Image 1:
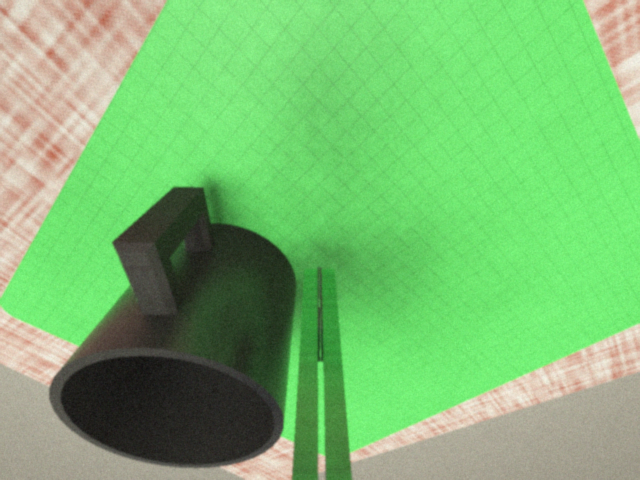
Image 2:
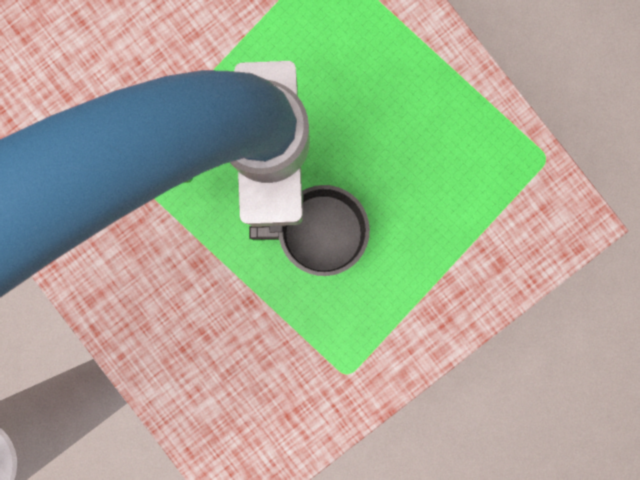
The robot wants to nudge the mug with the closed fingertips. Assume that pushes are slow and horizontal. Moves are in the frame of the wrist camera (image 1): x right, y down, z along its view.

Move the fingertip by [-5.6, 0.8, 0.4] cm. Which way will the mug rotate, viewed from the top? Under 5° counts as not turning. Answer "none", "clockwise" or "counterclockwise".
counterclockwise

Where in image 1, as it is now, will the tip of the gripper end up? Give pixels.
[183, 301]

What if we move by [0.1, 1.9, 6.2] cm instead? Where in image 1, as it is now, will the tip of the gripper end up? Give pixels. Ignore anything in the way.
[322, 299]

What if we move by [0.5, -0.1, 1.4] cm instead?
[330, 276]
